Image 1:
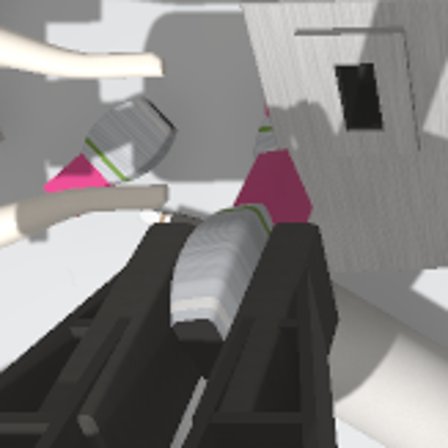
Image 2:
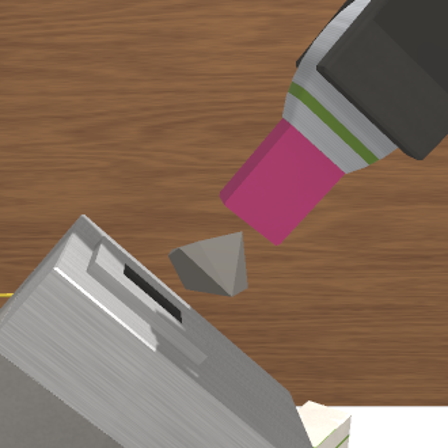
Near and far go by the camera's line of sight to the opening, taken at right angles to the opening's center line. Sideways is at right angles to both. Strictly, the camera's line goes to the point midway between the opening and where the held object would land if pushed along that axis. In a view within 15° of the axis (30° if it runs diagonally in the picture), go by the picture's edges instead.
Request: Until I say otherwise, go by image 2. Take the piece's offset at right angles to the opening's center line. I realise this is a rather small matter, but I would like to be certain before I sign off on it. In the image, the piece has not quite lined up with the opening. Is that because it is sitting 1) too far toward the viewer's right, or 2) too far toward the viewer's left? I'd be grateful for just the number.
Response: 1
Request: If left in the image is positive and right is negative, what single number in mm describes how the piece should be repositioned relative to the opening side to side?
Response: +3.4 mm
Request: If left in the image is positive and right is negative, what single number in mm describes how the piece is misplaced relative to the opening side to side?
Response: -3.4 mm
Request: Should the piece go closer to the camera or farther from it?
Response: Farther
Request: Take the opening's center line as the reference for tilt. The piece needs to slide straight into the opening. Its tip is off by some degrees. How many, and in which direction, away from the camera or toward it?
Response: 4 degrees, away from the camera.
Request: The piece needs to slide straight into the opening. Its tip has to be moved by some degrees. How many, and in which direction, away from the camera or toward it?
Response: 4 degrees, toward the camera.
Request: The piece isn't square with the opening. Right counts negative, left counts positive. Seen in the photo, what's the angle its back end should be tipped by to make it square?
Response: -3°
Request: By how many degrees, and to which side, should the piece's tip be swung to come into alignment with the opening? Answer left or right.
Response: 3 degrees, left
